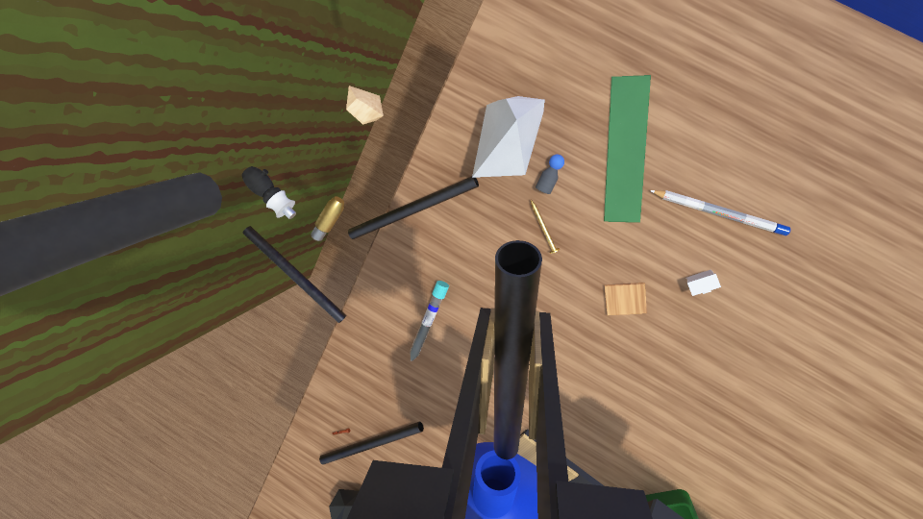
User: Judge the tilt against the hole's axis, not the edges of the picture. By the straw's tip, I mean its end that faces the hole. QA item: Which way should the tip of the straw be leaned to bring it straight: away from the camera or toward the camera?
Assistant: The tip should be leaned 5° toward the camera.
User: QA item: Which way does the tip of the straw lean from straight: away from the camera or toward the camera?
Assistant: The tip leans 5° away from the camera.
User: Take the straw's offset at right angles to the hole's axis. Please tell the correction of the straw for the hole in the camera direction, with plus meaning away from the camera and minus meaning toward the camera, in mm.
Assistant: -6.9 mm
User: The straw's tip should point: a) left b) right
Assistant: a
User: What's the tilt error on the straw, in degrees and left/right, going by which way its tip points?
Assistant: 3° right
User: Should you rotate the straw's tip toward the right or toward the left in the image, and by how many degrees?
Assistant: Toward the left, 3°
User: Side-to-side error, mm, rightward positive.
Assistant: 1.2 mm
